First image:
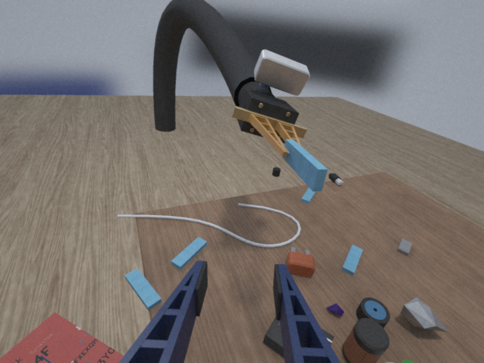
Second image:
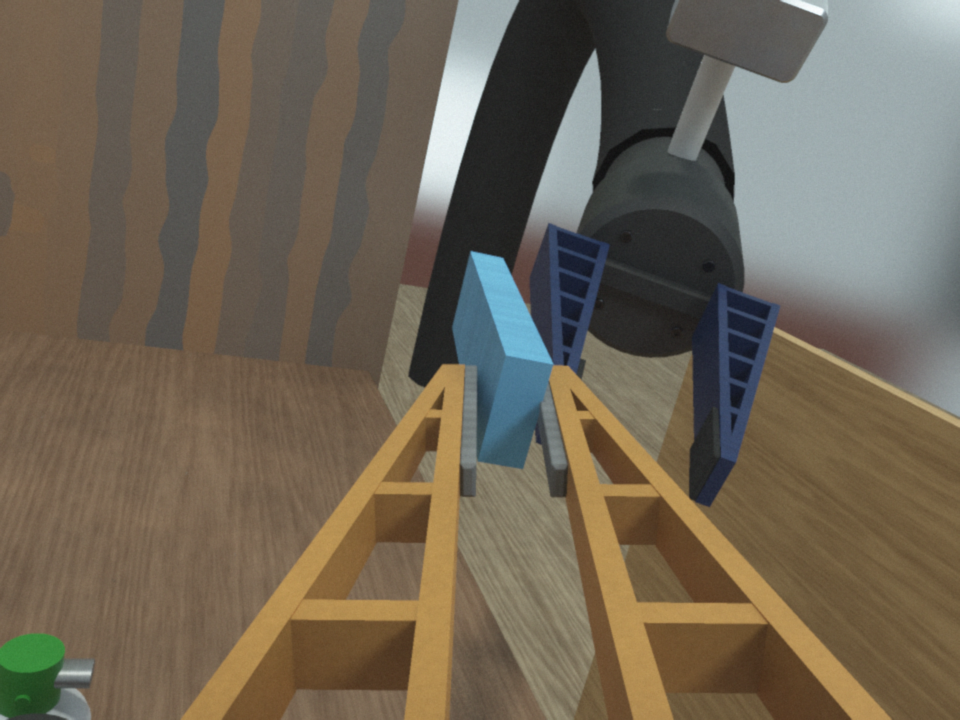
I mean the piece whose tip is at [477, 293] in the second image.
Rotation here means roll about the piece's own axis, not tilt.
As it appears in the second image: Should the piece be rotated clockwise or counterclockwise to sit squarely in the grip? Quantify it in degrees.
Counterclockwise, 13°
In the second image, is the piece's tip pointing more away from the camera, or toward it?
Away
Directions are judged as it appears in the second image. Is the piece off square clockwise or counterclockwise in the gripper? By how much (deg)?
Clockwise, 13°
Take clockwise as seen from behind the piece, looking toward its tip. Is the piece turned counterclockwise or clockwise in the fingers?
Clockwise
